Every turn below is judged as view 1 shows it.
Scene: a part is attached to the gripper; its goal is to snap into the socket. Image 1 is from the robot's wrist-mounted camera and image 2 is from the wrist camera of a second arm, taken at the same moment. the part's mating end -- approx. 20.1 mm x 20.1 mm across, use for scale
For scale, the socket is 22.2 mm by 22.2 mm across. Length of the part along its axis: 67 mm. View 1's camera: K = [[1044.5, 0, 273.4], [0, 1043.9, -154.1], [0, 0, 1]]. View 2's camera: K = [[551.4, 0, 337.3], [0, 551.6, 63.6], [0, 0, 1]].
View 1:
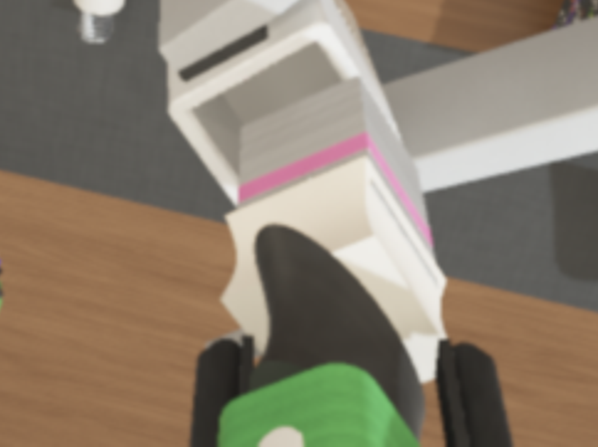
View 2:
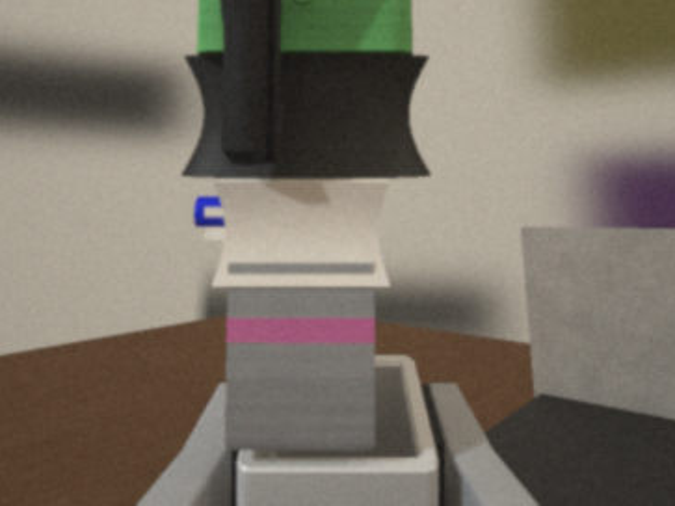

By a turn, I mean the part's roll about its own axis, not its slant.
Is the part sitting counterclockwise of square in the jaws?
Yes
